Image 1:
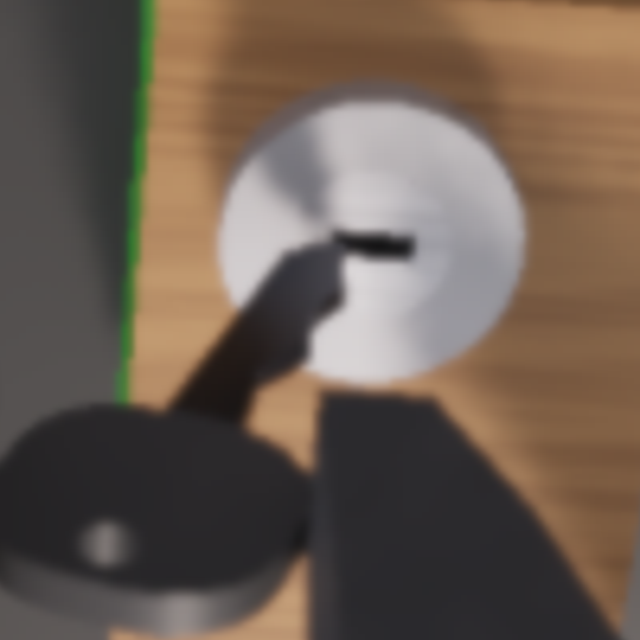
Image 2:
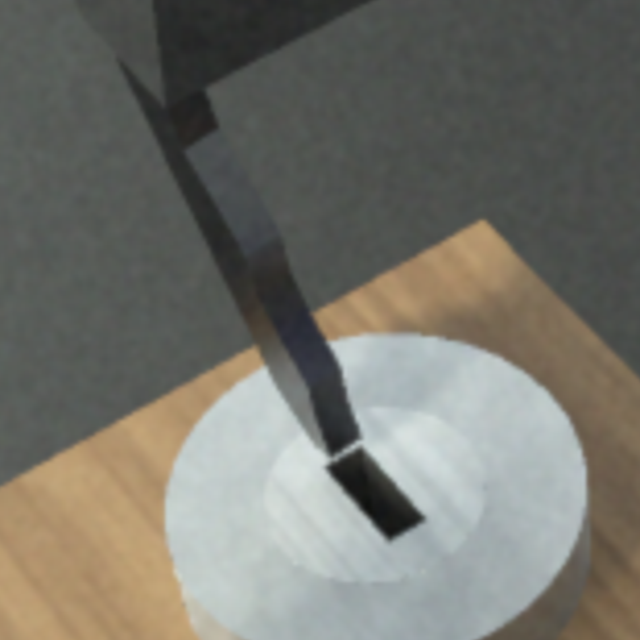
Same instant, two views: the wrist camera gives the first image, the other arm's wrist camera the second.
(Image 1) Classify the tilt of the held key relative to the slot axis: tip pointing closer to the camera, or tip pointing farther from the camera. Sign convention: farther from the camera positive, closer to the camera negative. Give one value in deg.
-2

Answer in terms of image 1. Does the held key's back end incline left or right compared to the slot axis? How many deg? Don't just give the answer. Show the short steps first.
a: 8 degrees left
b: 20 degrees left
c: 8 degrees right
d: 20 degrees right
Tip at (333, 253)
30 mm back along its center line: (190, 451)
If it were straight, that would be at (347, 439)
The difference has a component of 158.8 px left
At about 15.22 px/mm, that's 158.8 / 15.22 = 10.4 mm
Its back end leans asin(10.4 / 30) = 20° that way, so its tip points right
Answer: b

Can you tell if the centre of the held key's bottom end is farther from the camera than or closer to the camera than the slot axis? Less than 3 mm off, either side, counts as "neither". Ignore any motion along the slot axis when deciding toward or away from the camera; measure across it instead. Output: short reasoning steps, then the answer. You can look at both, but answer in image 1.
Image 1: tip at (333, 253), slot at (371, 245)
Image 2: tip at (339, 442), slot at (374, 493)
Let g be the gap along the axis, d the offset away from image 1's camera, and s the offset to the right in image 1
s ≈ -2.9 mm
In image 1 it looks 0.2 mm out along the axis: 0.4 g + 0.91 d + 0.02 s = 0.2
In image 2 it looks 3.0 mm out along the axis: 0.65 g - 0.45 d - 0.62 s = 3.0
Solving: g = 1.6 mm, d = -0.4 mm
Answer: neither
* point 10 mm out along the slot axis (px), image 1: (378, 300)
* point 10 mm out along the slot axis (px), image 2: (353, 366)
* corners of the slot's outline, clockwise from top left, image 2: (322, 467), (361, 445), (428, 520), (388, 543)
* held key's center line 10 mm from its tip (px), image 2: (267, 291)
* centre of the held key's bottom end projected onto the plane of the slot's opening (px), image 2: (342, 461)
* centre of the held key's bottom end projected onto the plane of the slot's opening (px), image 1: (333, 245)

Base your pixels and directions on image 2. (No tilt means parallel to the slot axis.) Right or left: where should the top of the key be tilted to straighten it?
right

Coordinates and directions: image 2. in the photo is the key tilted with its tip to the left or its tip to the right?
right
